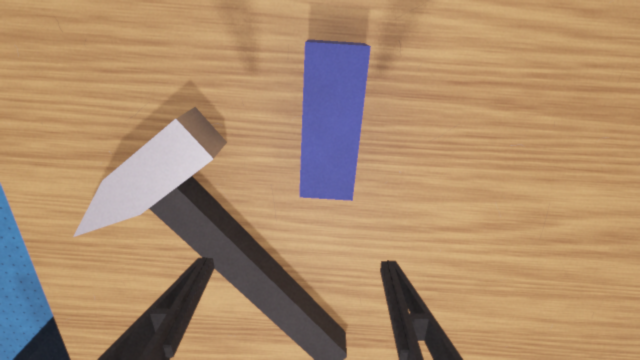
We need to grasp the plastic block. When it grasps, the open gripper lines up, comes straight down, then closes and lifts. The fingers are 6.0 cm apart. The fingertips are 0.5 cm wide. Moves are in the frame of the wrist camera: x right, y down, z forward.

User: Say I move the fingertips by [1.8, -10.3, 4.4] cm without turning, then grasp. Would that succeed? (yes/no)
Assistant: no
